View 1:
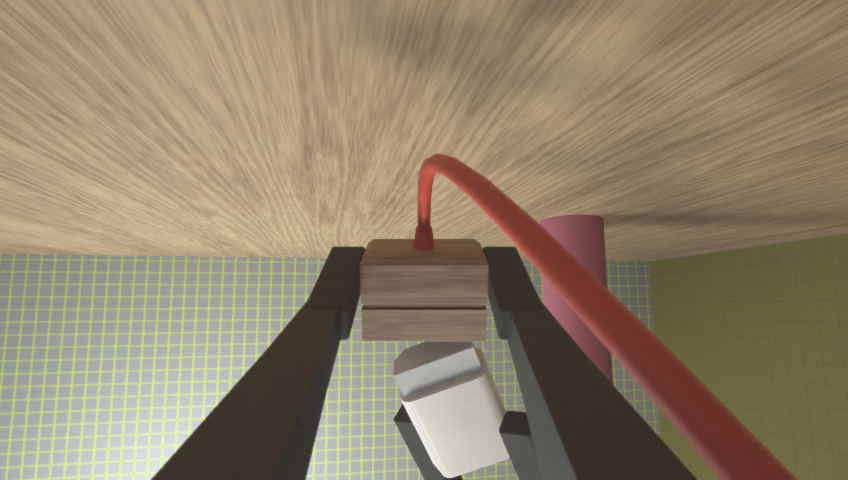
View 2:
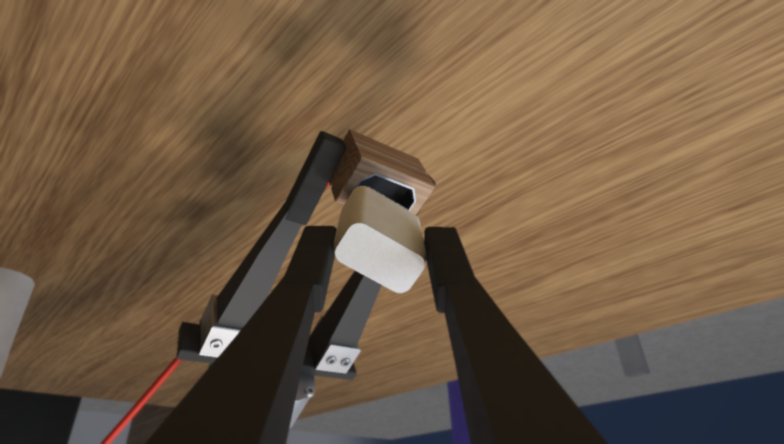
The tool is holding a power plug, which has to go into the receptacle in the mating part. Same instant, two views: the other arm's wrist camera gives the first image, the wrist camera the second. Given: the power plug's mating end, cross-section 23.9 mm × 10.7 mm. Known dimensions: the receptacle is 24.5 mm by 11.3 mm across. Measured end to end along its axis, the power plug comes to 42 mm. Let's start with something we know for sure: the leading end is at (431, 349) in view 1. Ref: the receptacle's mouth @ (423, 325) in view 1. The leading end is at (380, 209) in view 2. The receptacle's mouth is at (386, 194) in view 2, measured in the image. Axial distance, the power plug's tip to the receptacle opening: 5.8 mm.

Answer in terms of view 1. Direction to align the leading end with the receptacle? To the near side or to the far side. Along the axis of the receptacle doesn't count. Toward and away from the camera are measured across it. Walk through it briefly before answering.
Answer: View 1: leading end at (431, 349), receptacle at (423, 325)
View 2: leading end at (380, 209), receptacle at (386, 194)
Let g be the gap along the axis, d the offset away from view 1's camera, and s the offset to the right in view 1
s ≈ 2.2 mm
In view 1 it looks 6.9 mm out along the axis: 0.9 g - 0.44 d = 6.9
In view 2 it looks -4.4 mm across the axis (right is positive): 0.78 d - 0.63 s = -4.4
Solving: g = 5.8 mm, d = -3.9 mm
Final answer: Far side
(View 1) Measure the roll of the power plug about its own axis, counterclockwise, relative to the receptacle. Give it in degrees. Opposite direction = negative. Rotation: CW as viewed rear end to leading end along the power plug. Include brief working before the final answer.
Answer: Across its leading end, its midline runs from (392, 363) to (470, 335)
Matched to the receptacle, that would run from (392, 362) to (470, 337)
So it's rolled about 3° clockwise
Final answer: -3
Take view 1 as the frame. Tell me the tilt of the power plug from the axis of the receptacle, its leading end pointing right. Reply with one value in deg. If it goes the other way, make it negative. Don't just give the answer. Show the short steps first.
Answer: Leading end at (431, 349)
30 mm back along its center line: (464, 424)
If it were straight, that would be at (430, 437)
The difference has a component of 34.1 px right
At about 3.23 px/mm, that's 34.1 / 3.23 = 10.6 mm
Its rear end leans asin(10.6 / 30) = 21° that way, so its leading end points left
Final answer: -21
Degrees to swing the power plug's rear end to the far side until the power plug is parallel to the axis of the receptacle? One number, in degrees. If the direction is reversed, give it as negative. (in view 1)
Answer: -8
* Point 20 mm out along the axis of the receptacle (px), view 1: (423, 385)
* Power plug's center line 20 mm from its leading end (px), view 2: (380, 229)
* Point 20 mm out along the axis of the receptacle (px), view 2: (401, 226)
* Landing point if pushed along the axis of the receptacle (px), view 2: (377, 200)
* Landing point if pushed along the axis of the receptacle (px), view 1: (431, 331)
